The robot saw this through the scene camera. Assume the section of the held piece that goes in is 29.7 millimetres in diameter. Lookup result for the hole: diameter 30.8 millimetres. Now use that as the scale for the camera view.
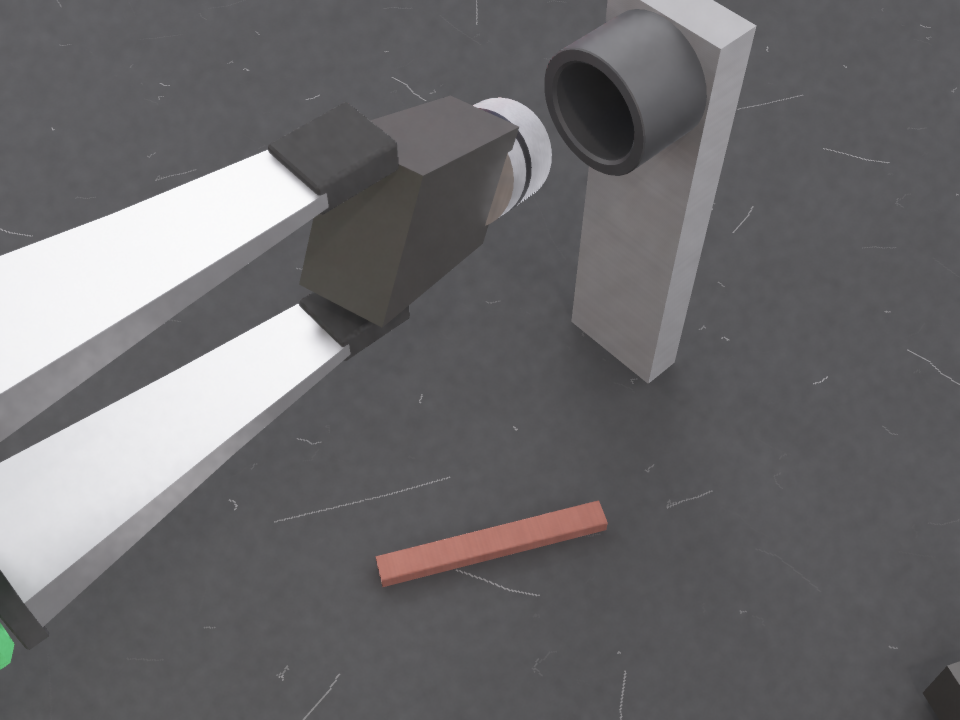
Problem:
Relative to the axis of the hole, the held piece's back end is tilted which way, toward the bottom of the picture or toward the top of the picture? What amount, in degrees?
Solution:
up, 1 degree

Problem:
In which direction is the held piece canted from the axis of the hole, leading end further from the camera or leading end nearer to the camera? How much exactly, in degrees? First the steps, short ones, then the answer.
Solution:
If it were straight, the held piece would be seen about 59° from end-on
It's seen about 28° from end-on
Its back end leans 59 - 28 = 31° nearer to the camera, so its leading end points further from the camera
Answer: further, 31 degrees

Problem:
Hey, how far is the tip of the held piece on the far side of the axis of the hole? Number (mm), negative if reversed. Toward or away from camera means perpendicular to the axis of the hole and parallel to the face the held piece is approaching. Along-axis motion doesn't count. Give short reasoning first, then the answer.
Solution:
Leading end at (504, 149), hole at (592, 114)
Gap along the axis ≈ 28.7 mm
Pushed straight in, it lands at (576, 104)
Its miss has a component of 8.4 px further from the camera
Scale that way ≈ 2.04 px/mm
Offset = 8.4 / 2.04 = 4.1 mm
Answer: 4.1

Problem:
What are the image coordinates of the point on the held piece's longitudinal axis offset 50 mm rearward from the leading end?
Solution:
(420, 197)

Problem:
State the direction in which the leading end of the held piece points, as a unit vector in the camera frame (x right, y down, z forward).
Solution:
[0.43, -0.39, 0.81]
